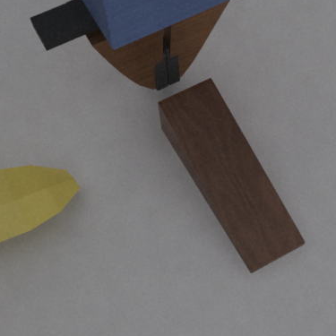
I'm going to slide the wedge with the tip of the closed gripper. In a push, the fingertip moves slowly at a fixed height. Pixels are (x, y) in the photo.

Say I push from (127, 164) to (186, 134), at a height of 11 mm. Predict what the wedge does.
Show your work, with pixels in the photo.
In the photo, it goes mostly right.
The center of mass is at (218, 158).
The push's line passes above the center of mass.
Pushing right, above the center of mass, turns it clockwise.
Answer: It slides, and turns clockwise by about 25° (seen from above).
